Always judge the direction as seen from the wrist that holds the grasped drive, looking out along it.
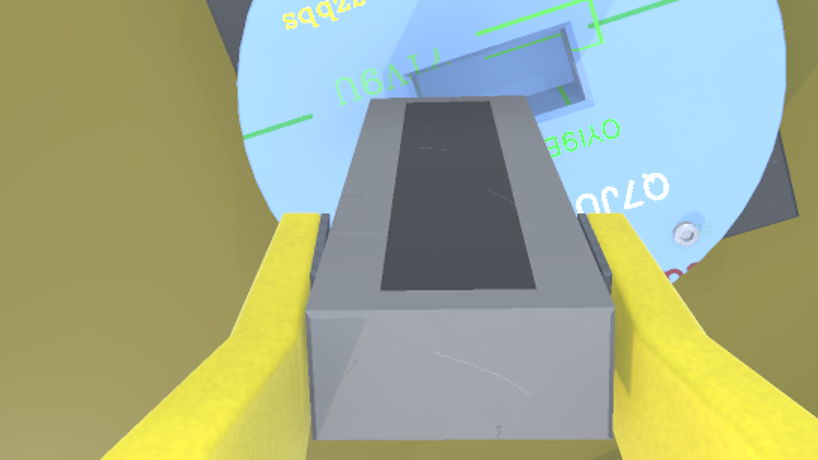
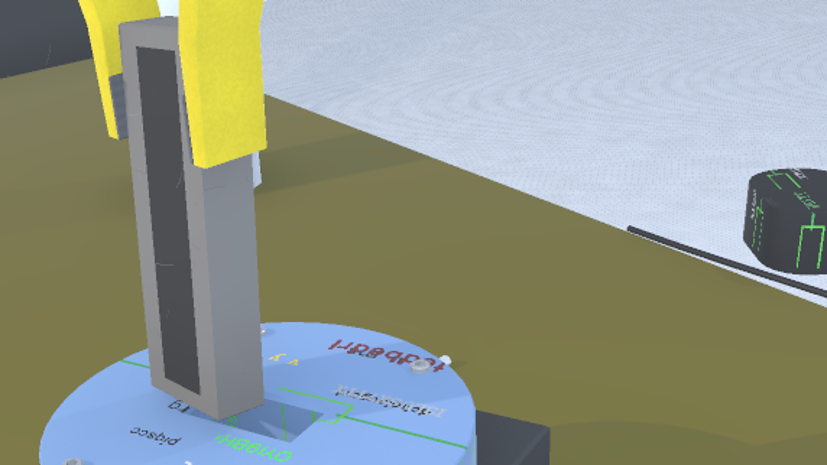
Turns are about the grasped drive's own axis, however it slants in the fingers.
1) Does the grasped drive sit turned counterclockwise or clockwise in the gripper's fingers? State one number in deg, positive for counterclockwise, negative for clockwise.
+1.7
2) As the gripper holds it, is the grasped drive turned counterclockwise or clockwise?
Counterclockwise
